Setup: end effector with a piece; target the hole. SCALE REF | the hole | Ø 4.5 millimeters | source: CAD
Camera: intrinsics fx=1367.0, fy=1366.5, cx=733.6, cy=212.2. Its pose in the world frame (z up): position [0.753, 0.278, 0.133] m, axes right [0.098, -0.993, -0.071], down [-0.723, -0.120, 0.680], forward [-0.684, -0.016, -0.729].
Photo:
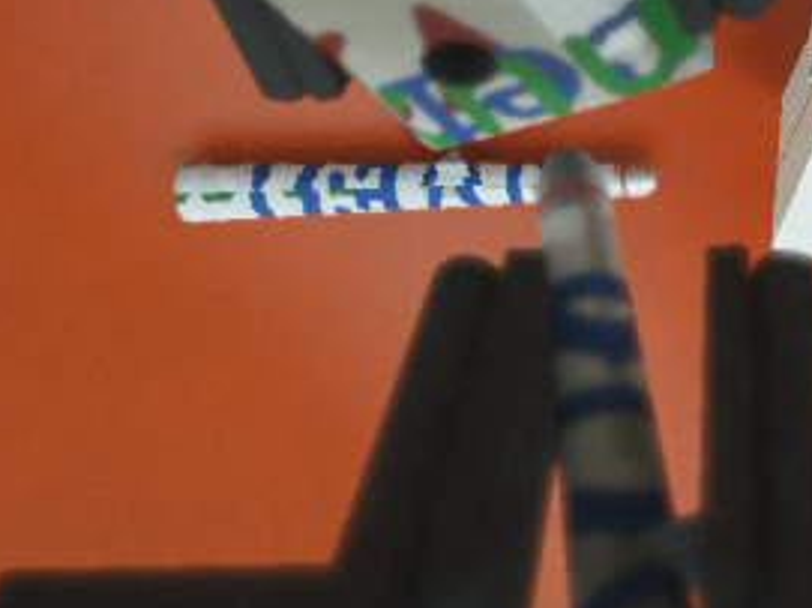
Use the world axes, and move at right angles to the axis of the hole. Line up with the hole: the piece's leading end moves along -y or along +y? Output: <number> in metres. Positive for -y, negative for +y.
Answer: -0.0064

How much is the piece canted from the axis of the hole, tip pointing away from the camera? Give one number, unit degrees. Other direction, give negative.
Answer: 9

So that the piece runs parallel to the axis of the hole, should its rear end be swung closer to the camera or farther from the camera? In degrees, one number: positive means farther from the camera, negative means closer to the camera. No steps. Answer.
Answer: 9
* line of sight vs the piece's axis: 49°
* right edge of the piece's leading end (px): (589, 162)
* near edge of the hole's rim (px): (459, 42)
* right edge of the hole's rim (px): (497, 66)
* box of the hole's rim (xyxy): [422, 42, 497, 86]

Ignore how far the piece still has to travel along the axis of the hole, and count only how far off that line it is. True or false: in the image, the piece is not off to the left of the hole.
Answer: True

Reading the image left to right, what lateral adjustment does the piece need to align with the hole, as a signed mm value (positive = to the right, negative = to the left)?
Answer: -6.5 mm

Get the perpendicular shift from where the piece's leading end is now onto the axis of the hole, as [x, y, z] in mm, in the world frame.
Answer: [0.4, 6.4, 1.1]
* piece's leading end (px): (567, 163)
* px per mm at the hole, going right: 16.9
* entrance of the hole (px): (459, 65)
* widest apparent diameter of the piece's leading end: 43 px
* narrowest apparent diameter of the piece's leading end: 28 px
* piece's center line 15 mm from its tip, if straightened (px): (566, 400)
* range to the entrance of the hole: 8.5 cm

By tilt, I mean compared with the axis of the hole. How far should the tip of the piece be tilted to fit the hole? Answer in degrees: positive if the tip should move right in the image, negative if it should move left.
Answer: +6°

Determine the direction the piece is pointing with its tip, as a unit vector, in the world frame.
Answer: [0.11, 0.26, -0.96]
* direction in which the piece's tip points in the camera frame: [-0.18, -0.77, 0.62]
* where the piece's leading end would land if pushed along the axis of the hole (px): (568, 71)
